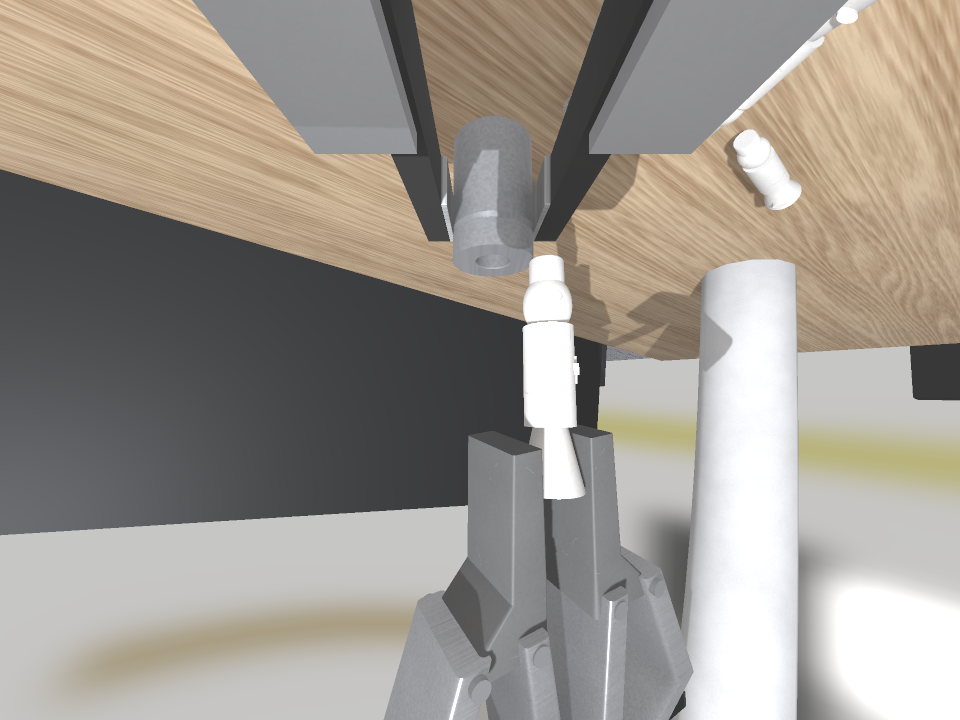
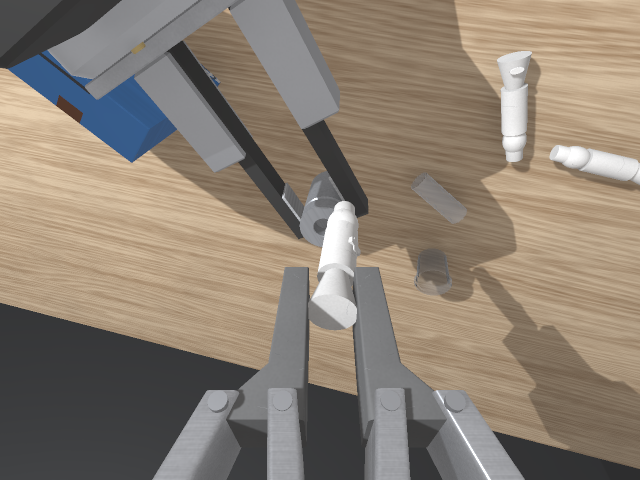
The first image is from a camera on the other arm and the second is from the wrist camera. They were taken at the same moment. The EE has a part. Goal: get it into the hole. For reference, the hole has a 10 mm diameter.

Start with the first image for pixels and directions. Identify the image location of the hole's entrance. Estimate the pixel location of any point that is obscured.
[492, 262]

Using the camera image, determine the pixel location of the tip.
[546, 261]

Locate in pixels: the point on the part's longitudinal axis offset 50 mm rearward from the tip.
[550, 449]

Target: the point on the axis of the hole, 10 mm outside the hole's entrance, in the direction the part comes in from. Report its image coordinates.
[493, 295]

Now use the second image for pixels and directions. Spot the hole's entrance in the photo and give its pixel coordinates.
[324, 227]

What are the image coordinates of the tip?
[344, 209]

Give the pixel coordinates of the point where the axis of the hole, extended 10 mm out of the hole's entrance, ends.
[321, 240]

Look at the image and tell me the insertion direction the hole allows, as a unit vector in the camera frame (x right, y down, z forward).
[0.12, -0.60, 0.79]

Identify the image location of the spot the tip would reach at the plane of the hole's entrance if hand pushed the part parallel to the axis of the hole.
[345, 206]

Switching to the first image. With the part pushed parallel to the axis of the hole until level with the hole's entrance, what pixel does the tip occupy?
[546, 252]

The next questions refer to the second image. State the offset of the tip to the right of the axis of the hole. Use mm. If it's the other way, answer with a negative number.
8.0

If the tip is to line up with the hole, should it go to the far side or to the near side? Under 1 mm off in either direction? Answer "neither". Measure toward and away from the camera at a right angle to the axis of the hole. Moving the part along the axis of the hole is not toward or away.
far side

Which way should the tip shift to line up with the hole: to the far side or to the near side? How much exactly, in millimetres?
far side, 13.6 mm
